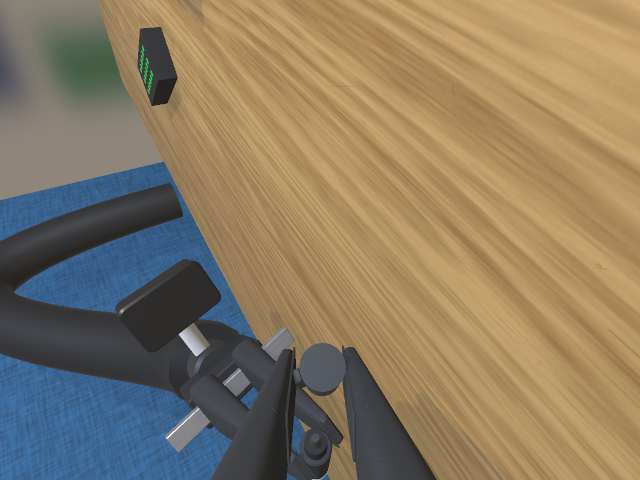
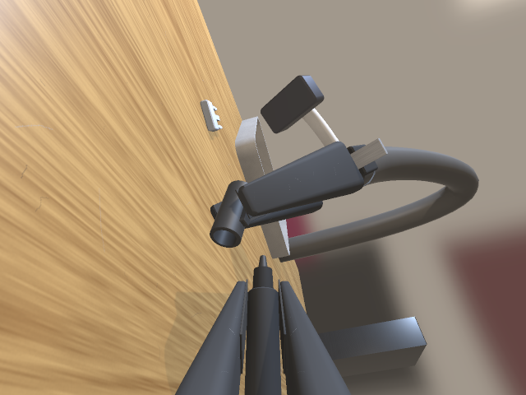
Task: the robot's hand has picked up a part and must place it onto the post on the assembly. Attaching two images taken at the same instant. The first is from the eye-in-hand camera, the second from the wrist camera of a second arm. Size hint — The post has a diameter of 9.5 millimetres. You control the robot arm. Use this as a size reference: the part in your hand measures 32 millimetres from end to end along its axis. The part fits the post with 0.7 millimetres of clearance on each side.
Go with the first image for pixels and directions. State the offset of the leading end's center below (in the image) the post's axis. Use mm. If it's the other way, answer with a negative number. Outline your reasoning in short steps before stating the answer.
Leading end at (322, 376), post at (315, 437)
Gap along the axis ≈ 2.8 mm
Pushed straight on, it lands at (322, 378)
Its miss has a component of 59.2 px toward the top of the picture
Scale that way ≈ 2.82 px/mm
Offset = 59.2 / 2.82 = 21.0 mm
Final answer: -21.0

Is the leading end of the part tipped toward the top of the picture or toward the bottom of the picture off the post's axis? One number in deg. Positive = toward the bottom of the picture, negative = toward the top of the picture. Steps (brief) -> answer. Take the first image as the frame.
Leading end at (322, 376)
30 mm back along its center line: (322, 367)
If it were straight, that would be at (323, 345)
The difference has a component of 20.8 px toward the bottom of the picture
At about 3.04 px/mm, that's 20.8 / 3.04 = 6.8 mm
Its rear end leans asin(6.8 / 30) = 13° that way, so its leading end points toward the top of the picture
Final answer: -13
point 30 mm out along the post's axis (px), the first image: (315, 417)
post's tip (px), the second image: (263, 256)
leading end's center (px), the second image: (225, 238)
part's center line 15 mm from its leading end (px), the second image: (233, 214)
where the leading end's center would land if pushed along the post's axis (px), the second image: (224, 243)

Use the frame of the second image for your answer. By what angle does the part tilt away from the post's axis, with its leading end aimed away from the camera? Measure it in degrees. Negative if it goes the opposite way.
-8

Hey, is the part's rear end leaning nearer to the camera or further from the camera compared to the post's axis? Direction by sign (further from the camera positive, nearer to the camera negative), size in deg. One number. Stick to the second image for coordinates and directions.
8
